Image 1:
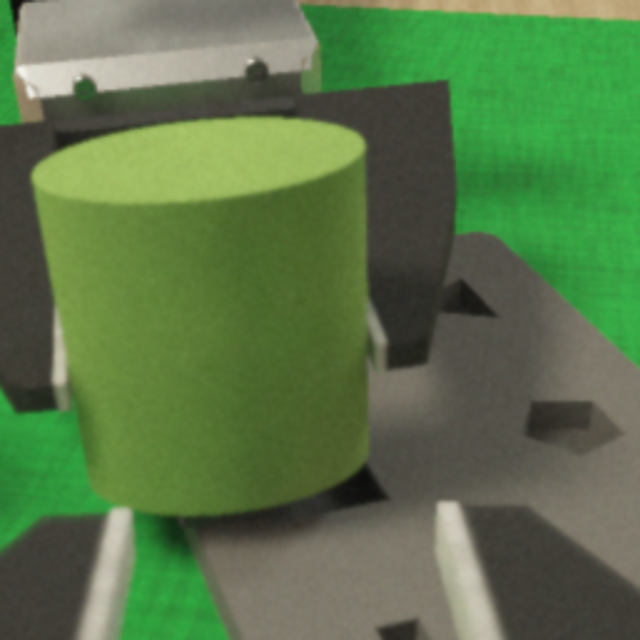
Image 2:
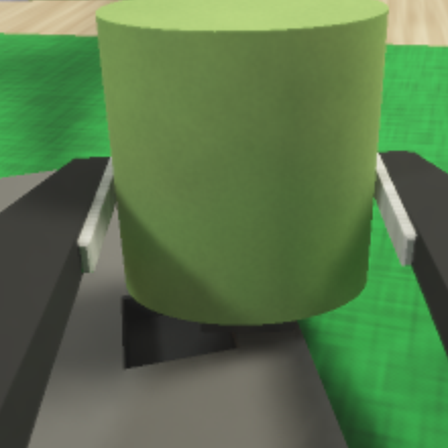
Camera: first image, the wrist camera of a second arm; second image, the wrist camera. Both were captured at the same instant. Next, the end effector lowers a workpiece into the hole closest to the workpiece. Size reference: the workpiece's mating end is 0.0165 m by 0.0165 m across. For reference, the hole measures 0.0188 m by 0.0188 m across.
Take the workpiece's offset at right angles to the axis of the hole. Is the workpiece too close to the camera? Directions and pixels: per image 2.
No.
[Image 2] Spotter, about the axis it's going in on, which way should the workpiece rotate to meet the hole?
Counterclockwise
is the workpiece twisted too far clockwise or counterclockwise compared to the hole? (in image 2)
clockwise
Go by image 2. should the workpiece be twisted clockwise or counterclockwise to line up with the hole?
counterclockwise
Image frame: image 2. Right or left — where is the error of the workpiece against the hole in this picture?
Right
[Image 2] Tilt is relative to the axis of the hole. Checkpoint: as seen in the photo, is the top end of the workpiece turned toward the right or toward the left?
right
